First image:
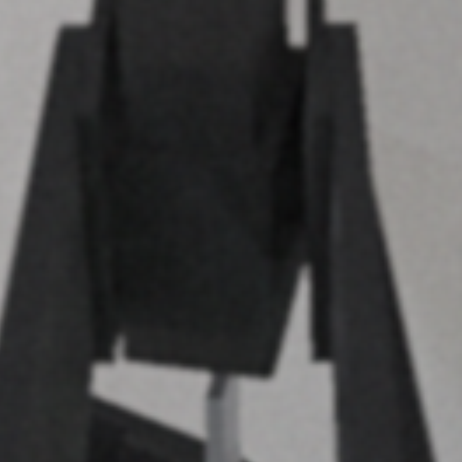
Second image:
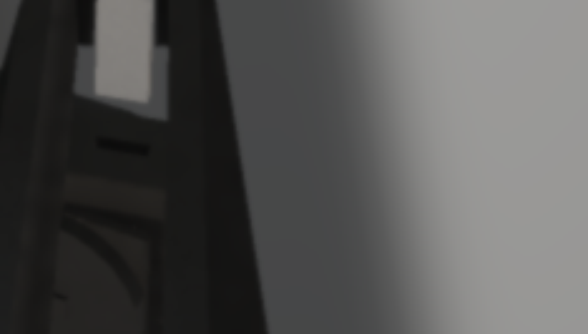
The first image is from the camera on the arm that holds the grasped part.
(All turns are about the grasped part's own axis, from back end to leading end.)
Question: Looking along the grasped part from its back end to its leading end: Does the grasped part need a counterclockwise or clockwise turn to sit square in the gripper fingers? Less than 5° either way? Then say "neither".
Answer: Counterclockwise
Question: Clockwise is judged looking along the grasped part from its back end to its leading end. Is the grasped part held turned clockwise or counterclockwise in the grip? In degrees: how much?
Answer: Clockwise, 11°
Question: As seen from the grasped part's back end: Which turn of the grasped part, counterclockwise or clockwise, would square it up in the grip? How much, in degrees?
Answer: Counterclockwise, 11°
